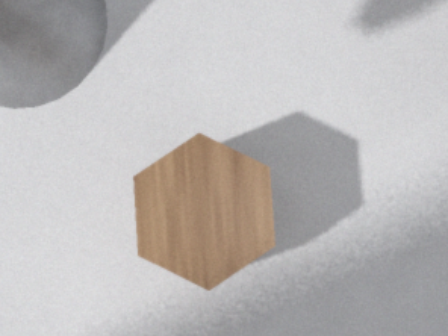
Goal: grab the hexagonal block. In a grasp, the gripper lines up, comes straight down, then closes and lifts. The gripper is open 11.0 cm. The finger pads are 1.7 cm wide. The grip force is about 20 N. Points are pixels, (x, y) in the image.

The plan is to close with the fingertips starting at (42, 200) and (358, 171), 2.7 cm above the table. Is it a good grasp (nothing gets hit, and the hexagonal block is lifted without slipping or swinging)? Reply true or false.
true
